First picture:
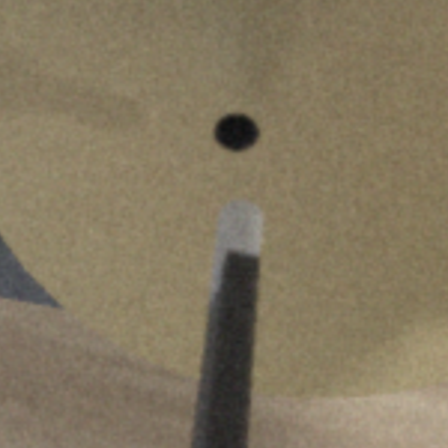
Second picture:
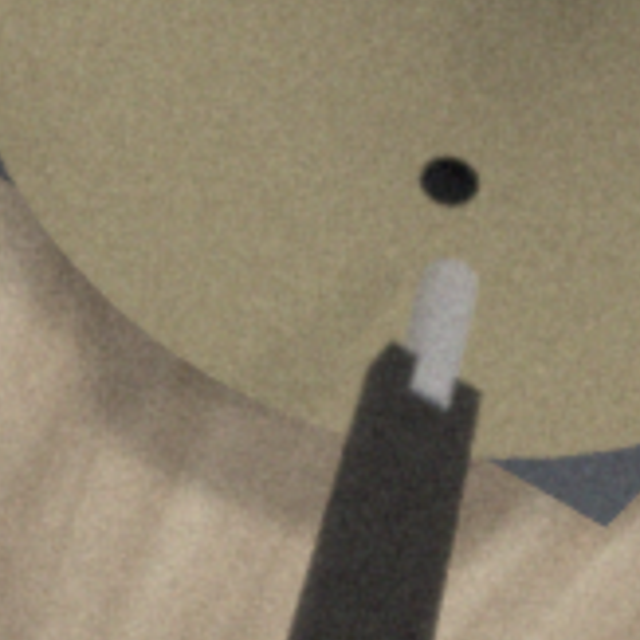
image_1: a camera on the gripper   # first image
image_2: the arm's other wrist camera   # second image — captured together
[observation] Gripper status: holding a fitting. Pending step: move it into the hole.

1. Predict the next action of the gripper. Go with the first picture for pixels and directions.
Swing the fitting's back end 3° right, pivoting on its tip. Shift the fitting 0.5 mm left and 1.6 mm toward the camera. Then guide it straight in.
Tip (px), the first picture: (240,216)
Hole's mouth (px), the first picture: (236,132)
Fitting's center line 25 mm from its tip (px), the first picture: (221,413)
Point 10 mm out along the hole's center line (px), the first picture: (235,192)
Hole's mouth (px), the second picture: (449,181)
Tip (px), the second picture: (449,280)
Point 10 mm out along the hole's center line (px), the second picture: (427,265)
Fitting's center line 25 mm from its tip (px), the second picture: (380,564)
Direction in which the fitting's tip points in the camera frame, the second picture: [0.12, -0.59, 0.80]
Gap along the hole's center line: 11.5 mm
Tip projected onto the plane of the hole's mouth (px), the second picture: (472,184)
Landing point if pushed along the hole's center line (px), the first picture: (241,146)
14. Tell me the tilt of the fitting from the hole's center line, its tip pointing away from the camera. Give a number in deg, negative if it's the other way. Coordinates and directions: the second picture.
-3
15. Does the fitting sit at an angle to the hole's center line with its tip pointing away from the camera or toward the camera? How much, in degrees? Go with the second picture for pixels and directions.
Toward, 3°
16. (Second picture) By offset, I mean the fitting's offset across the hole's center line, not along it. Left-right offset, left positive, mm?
-1.6 mm
